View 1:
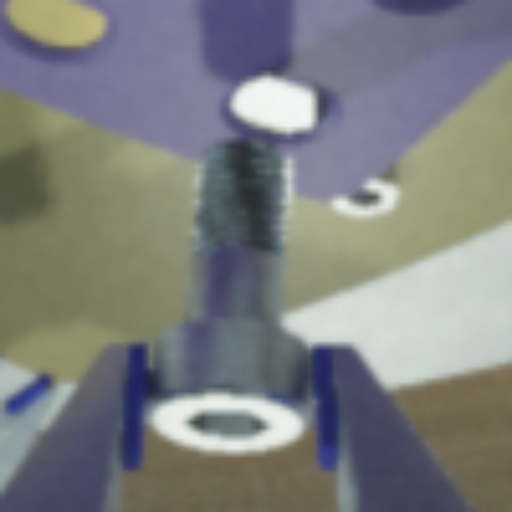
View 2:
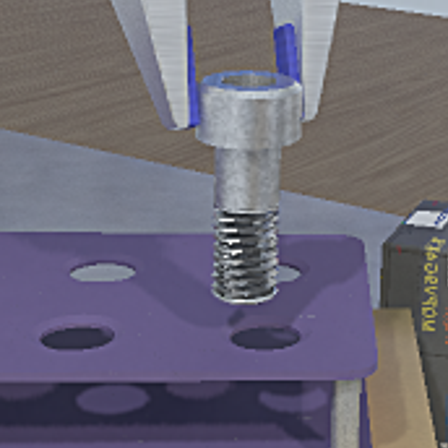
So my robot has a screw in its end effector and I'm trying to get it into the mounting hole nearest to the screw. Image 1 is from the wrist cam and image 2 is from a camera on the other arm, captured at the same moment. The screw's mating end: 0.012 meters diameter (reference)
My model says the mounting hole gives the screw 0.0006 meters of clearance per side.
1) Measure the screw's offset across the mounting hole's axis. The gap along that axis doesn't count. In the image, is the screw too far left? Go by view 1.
Yes
